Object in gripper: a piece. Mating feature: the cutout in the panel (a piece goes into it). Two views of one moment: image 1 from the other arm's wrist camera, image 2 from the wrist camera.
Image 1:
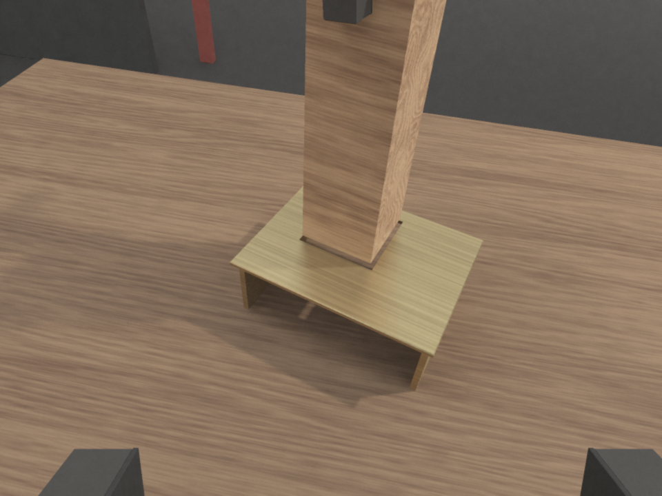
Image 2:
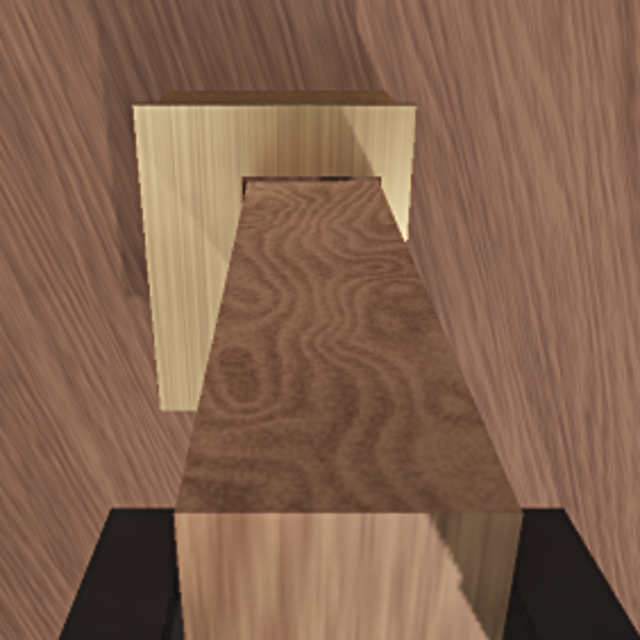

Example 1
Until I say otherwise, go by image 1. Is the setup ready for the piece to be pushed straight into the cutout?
Yes. It's lined up and straight, so push it straight in.
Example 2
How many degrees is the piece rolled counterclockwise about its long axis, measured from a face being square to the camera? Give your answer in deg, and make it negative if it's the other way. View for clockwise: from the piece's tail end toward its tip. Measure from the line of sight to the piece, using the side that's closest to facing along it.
-21
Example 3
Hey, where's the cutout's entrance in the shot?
(352, 230)
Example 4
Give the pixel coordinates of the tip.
(352, 226)
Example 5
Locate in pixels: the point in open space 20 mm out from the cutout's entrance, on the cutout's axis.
(356, 199)
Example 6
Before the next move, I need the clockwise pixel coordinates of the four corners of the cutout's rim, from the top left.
(335, 196), (403, 221), (371, 270), (298, 239)
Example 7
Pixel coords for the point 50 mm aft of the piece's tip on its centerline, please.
(362, 138)
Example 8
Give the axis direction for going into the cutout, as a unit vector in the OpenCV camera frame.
[-0.06, 0.70, 0.71]
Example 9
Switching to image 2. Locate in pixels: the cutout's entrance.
(310, 240)
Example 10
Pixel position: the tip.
(312, 242)
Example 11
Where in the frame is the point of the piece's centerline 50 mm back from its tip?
(319, 331)
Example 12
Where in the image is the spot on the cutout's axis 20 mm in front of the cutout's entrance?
(312, 270)
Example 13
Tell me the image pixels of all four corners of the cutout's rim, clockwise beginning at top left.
(241, 176), (381, 176), (375, 300), (245, 300)
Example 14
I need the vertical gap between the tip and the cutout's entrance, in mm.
2.1 mm
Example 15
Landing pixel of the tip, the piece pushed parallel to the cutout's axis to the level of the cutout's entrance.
(312, 239)
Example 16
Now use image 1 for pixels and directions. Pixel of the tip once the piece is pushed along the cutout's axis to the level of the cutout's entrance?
(352, 229)
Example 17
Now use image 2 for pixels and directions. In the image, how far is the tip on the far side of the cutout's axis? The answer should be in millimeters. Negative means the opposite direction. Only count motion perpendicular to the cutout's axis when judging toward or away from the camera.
-0.4
